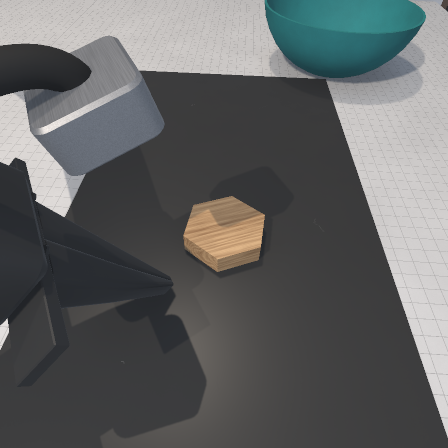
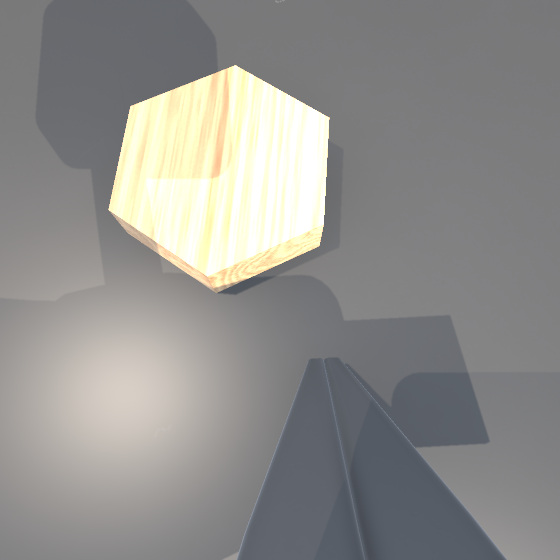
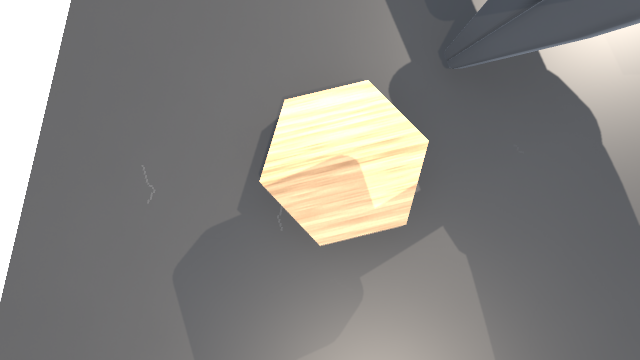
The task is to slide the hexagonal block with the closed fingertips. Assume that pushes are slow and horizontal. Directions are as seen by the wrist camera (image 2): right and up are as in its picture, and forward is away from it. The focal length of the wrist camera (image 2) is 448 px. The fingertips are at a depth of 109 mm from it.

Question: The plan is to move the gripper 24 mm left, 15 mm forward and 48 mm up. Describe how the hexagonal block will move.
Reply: It slides along with almost no turn.
